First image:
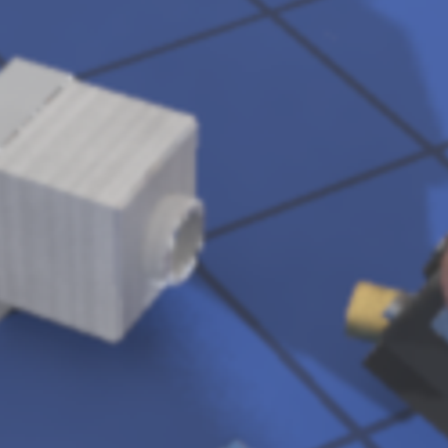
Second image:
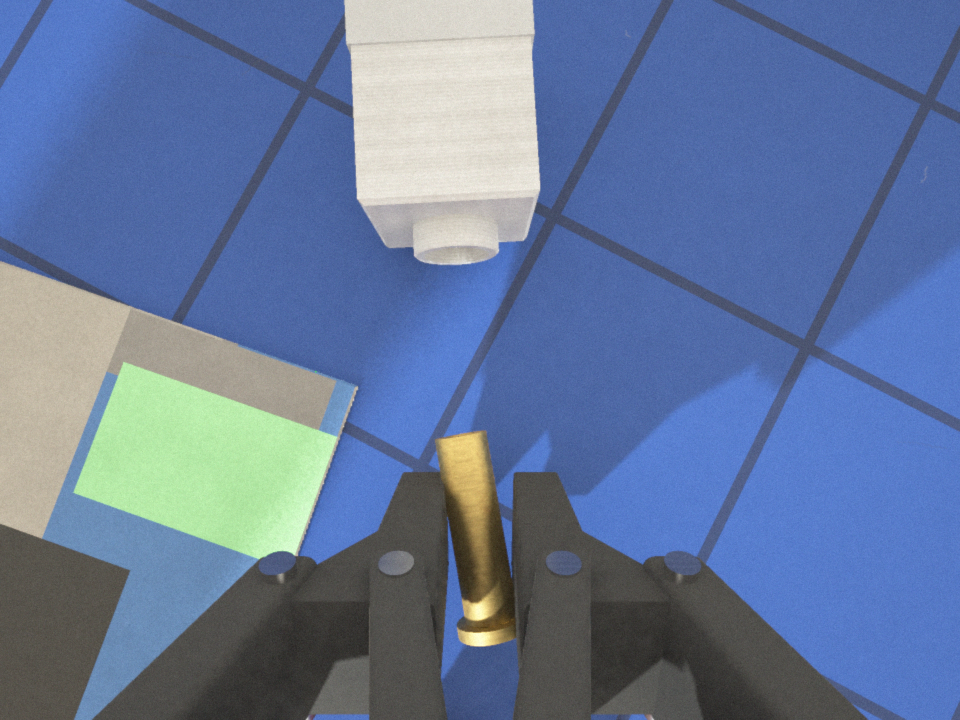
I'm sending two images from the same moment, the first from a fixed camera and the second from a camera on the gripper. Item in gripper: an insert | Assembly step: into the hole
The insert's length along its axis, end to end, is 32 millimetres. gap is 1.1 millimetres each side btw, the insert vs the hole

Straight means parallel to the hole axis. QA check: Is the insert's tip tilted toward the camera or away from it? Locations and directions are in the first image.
The tip is tilted 5.2° toward the camera.
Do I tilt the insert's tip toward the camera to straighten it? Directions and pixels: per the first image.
No.
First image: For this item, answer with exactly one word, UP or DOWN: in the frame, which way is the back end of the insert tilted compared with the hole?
UP
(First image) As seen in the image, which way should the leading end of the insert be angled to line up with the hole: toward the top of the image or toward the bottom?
top
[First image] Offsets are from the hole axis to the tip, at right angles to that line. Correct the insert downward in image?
No
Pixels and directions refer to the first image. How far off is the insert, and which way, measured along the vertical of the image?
1.3 mm toward the bottom
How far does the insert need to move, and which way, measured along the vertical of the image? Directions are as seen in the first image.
1.3 mm toward the top
